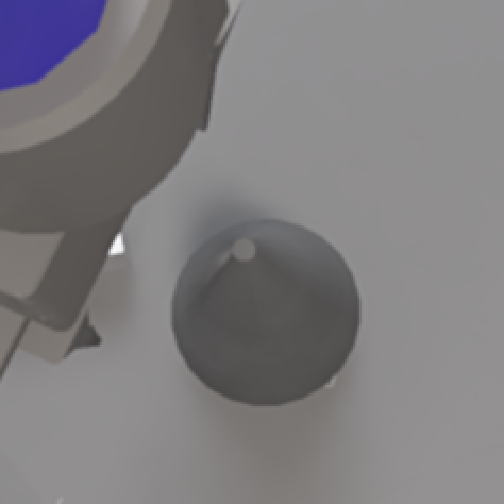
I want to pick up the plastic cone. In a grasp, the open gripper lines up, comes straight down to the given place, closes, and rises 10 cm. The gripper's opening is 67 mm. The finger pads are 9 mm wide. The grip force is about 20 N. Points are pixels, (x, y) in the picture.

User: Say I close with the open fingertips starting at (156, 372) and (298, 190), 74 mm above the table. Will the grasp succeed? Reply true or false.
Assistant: true
